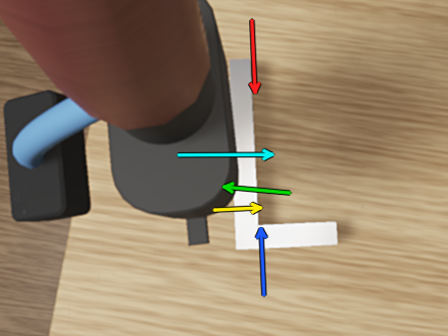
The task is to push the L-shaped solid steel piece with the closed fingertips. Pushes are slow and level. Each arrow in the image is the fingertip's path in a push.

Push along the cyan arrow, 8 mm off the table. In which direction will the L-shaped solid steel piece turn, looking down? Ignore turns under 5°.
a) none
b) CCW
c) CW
c

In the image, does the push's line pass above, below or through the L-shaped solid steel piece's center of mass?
Above it

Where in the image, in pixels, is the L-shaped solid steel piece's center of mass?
(259, 176)

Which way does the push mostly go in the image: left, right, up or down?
right

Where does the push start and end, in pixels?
From (178, 155) to (271, 154)
